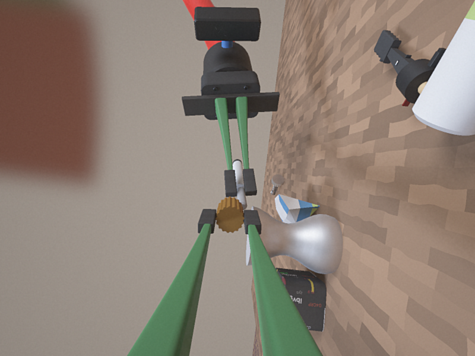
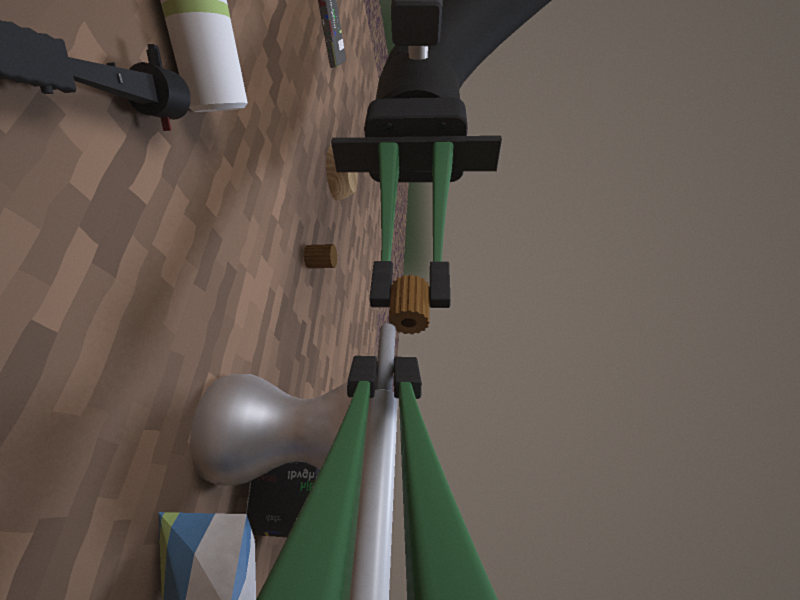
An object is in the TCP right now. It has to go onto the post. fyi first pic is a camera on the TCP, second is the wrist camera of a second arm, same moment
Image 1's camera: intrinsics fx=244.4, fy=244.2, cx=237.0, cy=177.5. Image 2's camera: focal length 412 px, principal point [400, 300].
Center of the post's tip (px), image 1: [242, 206]
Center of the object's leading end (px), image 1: [230, 208]
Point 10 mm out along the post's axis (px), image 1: [243, 212]
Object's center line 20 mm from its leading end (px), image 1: [229, 219]
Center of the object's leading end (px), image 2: [408, 322]
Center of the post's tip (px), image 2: [388, 326]
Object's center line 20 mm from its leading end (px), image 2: [410, 289]
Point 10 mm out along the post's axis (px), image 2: [389, 310]
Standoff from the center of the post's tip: 3 mm
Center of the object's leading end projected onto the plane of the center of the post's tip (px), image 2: [408, 327]
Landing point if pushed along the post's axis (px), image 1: [230, 207]
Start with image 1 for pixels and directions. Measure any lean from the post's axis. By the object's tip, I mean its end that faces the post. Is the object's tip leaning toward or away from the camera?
It's leaning away from the camera.
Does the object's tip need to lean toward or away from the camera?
It needs to lean toward the camera.
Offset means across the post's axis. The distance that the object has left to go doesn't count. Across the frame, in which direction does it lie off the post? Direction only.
left
